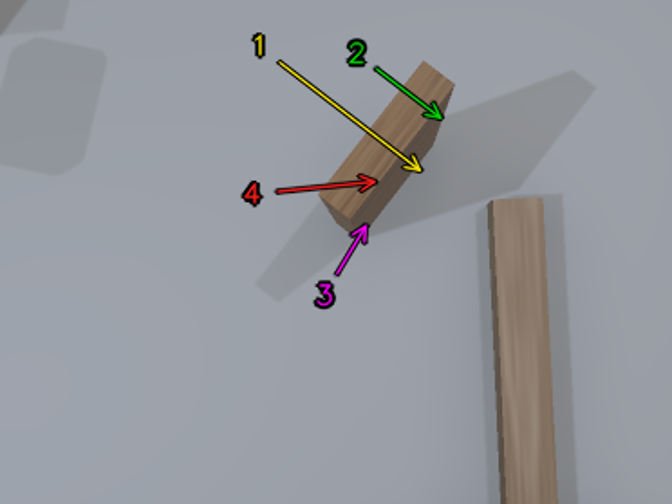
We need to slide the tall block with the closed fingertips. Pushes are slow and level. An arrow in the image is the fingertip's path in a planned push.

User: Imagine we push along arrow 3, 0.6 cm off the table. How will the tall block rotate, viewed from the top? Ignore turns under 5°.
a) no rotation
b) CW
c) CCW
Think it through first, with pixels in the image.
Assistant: The push goes from (337, 274) to (365, 226).
In the image, it goes mostly up.
The center of mass is at (385, 165). Projected to the push's height, it's at (385, 182).
The push's line passes through the center of mass.
Pushing up, through the center of mass, slides it with almost no turn.
Answer: a
